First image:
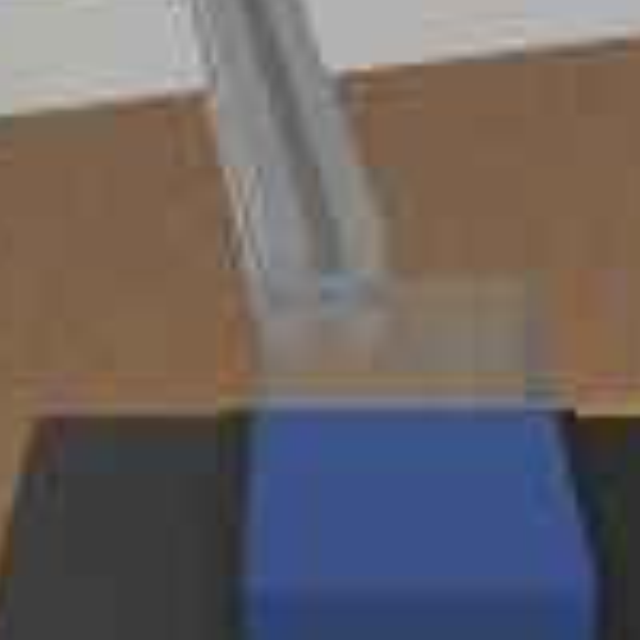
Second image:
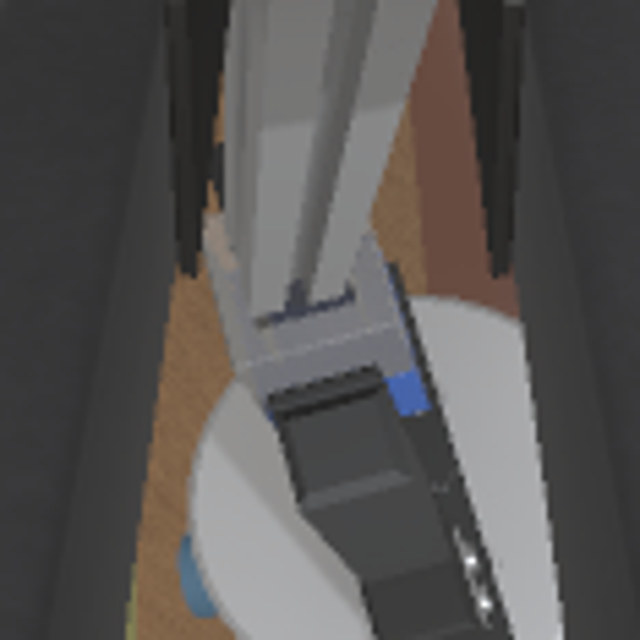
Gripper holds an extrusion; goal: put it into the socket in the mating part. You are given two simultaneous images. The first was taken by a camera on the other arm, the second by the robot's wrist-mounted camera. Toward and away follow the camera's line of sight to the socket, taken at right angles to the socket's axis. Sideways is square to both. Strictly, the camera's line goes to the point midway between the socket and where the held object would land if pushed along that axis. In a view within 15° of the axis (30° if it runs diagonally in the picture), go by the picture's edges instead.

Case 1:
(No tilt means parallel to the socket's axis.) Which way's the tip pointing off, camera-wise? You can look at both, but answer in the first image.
Away from the camera.
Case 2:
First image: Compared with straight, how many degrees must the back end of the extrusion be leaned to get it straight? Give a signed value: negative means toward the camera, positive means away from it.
+9.0°
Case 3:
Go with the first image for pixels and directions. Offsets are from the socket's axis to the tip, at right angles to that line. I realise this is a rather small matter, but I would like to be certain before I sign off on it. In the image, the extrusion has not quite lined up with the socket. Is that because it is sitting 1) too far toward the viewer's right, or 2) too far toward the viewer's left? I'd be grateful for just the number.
2
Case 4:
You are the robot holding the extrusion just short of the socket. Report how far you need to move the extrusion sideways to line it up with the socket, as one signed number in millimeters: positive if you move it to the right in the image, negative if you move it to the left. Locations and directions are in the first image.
+4.8 mm
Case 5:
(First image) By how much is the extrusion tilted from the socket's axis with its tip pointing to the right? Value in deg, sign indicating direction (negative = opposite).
8.5
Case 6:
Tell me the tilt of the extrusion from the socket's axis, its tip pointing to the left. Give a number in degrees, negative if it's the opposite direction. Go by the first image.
-8.5
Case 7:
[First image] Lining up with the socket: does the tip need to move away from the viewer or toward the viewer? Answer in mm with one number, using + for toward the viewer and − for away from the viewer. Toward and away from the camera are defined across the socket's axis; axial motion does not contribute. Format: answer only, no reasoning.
-0.6
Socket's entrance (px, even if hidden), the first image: (391,394)
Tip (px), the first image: (326,297)
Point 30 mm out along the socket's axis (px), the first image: (380,240)
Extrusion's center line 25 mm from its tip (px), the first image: (284,153)
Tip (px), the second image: (284,262)
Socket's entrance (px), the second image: (293,270)
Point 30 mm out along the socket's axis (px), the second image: (248,178)
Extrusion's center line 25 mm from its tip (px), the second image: (292,206)
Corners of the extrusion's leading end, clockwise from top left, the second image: (225,228), (318,206), (343,295), (249,318)
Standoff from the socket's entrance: 16.8 mm
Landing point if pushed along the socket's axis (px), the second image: (307,307)
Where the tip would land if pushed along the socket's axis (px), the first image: (327,390)
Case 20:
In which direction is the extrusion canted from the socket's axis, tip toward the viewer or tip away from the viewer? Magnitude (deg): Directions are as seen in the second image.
10.4 degrees away
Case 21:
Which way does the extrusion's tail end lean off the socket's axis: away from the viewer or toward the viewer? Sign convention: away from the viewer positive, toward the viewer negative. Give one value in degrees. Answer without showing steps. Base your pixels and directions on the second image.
-10.4
